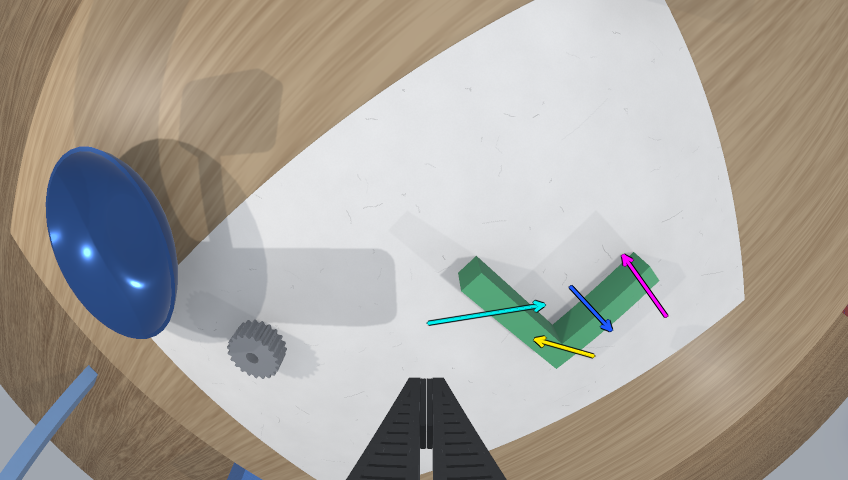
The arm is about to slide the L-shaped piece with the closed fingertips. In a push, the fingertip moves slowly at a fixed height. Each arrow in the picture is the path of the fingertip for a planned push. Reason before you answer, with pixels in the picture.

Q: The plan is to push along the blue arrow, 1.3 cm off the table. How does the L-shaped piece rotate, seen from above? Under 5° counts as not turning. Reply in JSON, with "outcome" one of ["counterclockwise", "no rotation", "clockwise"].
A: Center of mass: [559, 311]
Path: [570, 287] to [610, 329]
Looking along the push, its line passes 1.6 cm left of the center of mass.
Pushing on the left turns it clockwise.
Answer: {"outcome": "clockwise"}
